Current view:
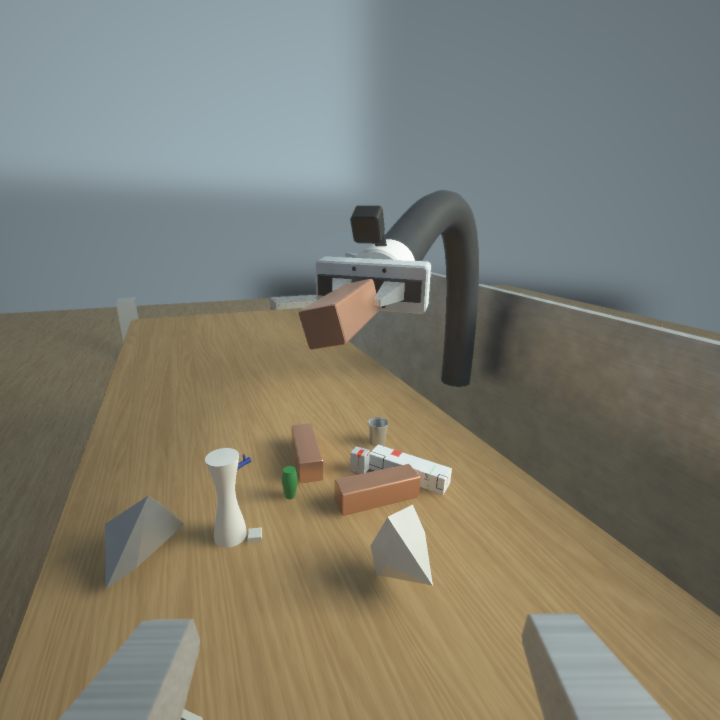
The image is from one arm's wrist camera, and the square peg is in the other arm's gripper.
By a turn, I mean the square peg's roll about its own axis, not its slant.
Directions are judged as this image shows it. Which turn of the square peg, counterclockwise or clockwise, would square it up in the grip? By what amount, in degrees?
15° clockwise
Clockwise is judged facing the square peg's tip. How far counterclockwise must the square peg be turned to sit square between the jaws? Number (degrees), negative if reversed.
-15
